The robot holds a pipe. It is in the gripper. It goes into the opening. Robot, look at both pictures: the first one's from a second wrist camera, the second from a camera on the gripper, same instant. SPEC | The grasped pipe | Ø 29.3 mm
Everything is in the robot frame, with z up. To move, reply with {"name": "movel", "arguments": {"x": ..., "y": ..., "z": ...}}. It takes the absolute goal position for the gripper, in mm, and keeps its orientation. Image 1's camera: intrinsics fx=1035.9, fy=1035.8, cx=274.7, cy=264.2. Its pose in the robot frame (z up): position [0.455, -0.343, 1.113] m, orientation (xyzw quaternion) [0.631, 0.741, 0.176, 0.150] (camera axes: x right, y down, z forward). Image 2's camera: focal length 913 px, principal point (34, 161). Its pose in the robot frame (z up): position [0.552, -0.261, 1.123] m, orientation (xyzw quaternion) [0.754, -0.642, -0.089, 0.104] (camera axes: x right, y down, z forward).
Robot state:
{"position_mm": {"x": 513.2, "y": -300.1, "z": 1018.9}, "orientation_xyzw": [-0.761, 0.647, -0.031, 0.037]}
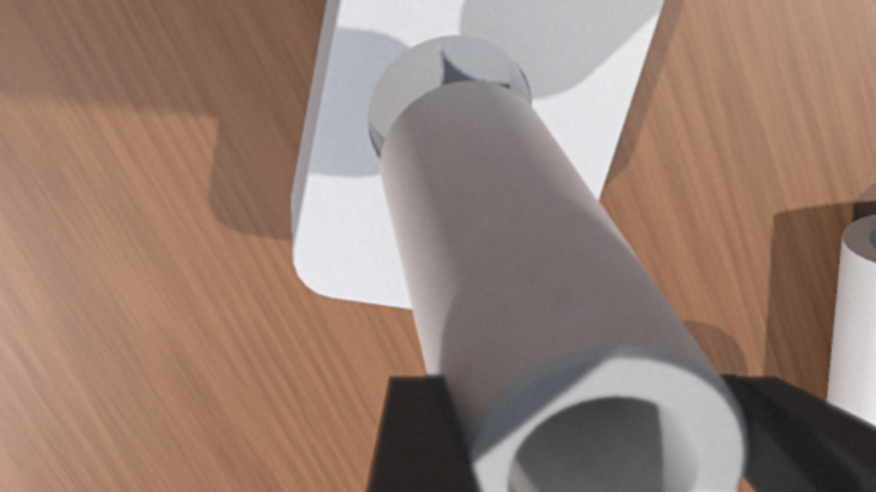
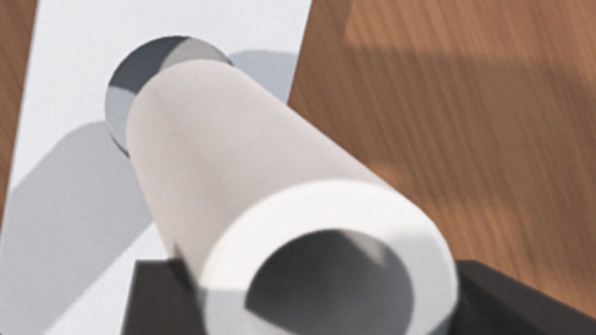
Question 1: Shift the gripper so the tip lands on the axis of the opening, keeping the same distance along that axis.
{"name": "movel", "arguments": {"x": 513.0, "y": -298.9, "z": 1018.9}}
